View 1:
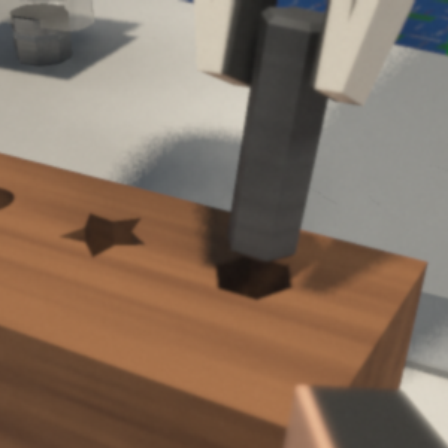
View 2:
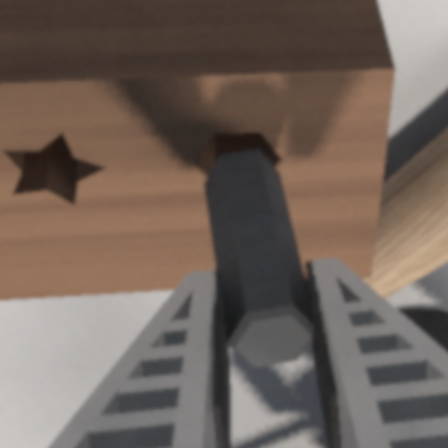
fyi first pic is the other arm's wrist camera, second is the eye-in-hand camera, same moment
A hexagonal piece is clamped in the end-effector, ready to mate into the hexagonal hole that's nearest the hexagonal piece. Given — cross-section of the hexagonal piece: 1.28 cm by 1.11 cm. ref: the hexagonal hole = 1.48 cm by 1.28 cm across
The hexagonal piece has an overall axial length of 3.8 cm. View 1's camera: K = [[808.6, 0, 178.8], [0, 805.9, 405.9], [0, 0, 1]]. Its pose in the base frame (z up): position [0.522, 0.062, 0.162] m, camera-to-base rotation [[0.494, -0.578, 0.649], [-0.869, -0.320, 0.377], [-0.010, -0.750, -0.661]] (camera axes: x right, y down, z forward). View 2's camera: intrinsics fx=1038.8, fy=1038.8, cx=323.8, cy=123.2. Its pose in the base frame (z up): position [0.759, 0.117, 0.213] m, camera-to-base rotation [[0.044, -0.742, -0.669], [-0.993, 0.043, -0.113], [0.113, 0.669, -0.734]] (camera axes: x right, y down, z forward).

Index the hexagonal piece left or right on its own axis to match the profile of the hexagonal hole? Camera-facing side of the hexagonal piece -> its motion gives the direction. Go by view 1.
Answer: left

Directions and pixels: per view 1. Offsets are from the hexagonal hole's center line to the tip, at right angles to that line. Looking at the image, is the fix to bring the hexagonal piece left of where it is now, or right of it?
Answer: The fix is to bring it left.

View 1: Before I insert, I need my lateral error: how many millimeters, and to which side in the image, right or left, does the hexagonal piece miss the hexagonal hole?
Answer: 0.9 mm, right

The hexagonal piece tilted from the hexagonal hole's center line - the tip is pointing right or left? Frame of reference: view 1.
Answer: left

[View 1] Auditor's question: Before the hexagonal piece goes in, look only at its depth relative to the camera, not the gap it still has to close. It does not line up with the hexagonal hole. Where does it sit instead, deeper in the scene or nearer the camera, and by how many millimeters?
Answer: Deeper in the scene, 1.3 mm

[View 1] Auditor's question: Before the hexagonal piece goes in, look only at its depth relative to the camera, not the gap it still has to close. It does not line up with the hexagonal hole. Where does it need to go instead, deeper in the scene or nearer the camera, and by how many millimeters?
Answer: Nearer the camera, 1.3 mm

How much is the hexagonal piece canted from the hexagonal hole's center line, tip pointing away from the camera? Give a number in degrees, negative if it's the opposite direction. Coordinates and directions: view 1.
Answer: -4.8

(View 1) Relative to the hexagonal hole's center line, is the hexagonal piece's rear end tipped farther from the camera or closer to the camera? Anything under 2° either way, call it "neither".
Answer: farther
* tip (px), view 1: (260, 248)
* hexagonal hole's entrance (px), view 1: (253, 275)
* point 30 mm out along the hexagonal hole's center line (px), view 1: (263, 106)
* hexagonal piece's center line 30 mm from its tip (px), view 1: (292, 68)
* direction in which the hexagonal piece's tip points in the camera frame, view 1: [-0.11, 0.79, 0.60]
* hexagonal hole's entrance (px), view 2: (238, 161)
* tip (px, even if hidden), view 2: (241, 175)
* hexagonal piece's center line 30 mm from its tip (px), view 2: (266, 303)
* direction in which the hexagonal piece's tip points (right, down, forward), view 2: [-0.18, -0.57, 0.80]
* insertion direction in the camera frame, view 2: [-0.11, -0.67, 0.73]
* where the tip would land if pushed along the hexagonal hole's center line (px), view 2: (239, 155)
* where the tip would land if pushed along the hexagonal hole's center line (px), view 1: (258, 271)

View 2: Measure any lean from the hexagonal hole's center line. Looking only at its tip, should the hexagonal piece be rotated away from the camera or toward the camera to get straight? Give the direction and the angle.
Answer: Toward the camera, 6.7°

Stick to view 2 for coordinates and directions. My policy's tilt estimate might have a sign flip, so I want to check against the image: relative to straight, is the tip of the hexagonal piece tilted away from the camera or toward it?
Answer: The tip is tilted away from the camera.

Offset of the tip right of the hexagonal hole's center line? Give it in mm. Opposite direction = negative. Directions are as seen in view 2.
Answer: +0.3
